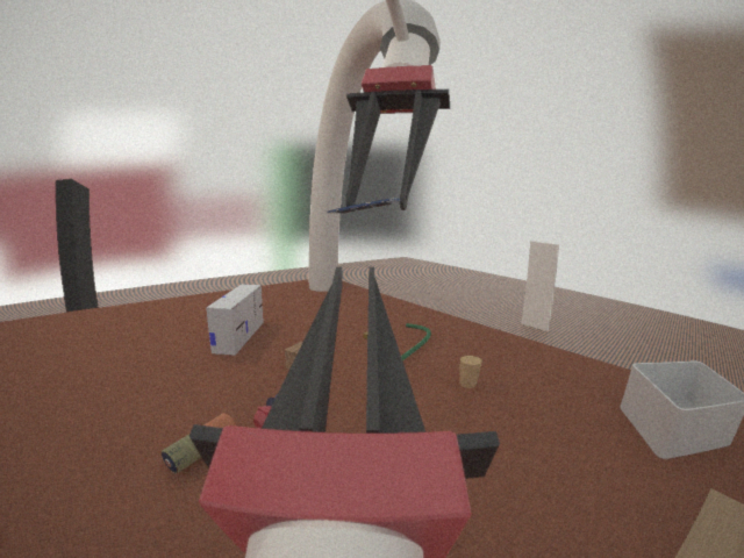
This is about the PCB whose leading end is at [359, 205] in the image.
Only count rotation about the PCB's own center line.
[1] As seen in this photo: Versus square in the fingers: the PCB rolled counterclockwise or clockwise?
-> counterclockwise
